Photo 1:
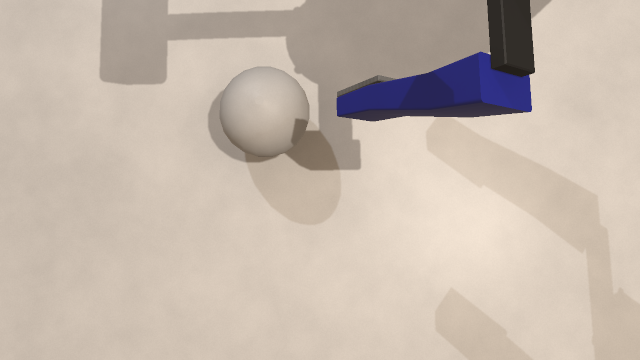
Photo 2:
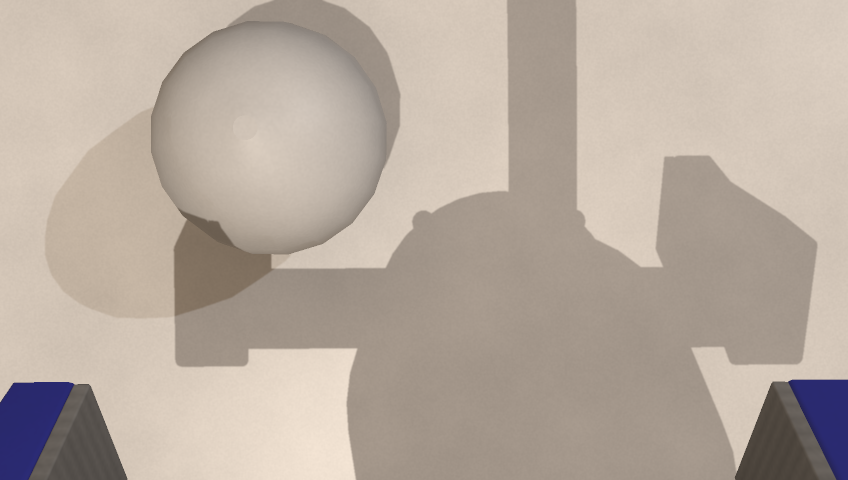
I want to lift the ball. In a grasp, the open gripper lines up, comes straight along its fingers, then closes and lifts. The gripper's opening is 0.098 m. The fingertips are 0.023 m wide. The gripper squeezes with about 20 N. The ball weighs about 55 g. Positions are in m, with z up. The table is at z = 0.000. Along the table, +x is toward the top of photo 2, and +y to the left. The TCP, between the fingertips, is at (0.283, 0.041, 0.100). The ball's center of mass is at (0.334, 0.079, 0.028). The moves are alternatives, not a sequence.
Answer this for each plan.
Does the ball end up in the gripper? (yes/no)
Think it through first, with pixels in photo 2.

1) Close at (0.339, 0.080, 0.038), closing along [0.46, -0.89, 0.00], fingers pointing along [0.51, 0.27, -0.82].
Open fingertips: (71, 208) and (446, 10)
Their height above the table: 0.038 m
Way in: clear.
The fingers overlap it by 0.023 m from their tips.
Width at the pads: 0.054 m
Once gripped, the pads press on it about 15° from head-on.
Weight: about 55 g
Center of mass: (272, 139)
The pads can hold that.
Answer: yes

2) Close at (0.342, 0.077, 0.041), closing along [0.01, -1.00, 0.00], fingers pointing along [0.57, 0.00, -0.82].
Open fingertips: (52, 100) and (484, 97)
Their height above the table: 0.041 m
Way in: clear.
The fingers overlap it by 0.022 m from their tips.
Width at the pads: 0.053 m
Once gripped, the pads press on it about 10° from head-on.
Weight: about 55 g
Center of mass: (272, 139)
The pads can hold that.
Answer: yes

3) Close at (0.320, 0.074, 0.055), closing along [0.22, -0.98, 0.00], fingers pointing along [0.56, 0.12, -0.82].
Open fingertips: (44, 241) and (500, 140)
Their height above the table: 0.055 m
Way in: clear.
Between the pads: nothing. They close 0.002 m short of it.
Answer: no

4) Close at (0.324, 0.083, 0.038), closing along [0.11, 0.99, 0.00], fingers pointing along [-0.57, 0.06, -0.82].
Open fingertips: (35, 154) and (458, 199)
Their height above the table: 0.038 m
Way in: clear.
The fingers overlap it by 0.025 m from their tips.
Width at the pads: 0.054 m
Once gripped, the pads press on it about 10° from head-on.
Weight: about 55 g
Center of mass: (272, 139)
The pads can hold that.
Answer: yes

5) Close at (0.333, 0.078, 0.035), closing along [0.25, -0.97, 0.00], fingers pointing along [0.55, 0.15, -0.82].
Open fingertips: (68, 192) and (470, 85)
Their height above the table: 0.035 m
Way in: clear.
The fingers overlap it by 0.022 m from their tips.
Width at the pads: 0.053 m
Once gripped, the pads press on it about 15° from head-on.
Weight: about 55 g
Center of mass: (272, 139)
The pads can hold that.
Answer: yes
